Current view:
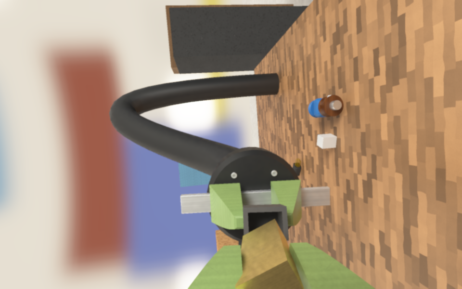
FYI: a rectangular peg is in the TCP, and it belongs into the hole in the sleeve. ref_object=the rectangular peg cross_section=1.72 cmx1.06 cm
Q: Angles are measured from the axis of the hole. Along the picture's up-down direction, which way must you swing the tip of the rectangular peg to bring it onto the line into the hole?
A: Downward
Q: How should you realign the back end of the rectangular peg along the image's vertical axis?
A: Tilt it up
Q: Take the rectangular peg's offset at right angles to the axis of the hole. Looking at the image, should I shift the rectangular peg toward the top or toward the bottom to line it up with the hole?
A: Shift it toward the top of the image.
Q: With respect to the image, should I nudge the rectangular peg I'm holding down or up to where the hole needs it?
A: up
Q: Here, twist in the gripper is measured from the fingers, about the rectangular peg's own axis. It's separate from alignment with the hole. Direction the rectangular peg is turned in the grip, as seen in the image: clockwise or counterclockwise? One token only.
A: counterclockwise
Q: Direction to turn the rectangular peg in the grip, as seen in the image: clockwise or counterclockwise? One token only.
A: clockwise
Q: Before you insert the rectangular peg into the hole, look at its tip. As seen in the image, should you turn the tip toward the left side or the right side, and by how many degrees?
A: The left side, 2 degrees
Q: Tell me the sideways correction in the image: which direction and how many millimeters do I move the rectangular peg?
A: Right, 2.3 mm
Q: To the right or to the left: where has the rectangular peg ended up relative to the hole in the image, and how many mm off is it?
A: To the left, 2.3 mm
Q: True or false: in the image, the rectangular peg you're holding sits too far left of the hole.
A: True
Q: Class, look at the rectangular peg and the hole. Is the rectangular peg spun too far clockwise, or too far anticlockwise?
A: anticlockwise
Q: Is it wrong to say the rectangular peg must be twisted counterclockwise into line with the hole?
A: Yes
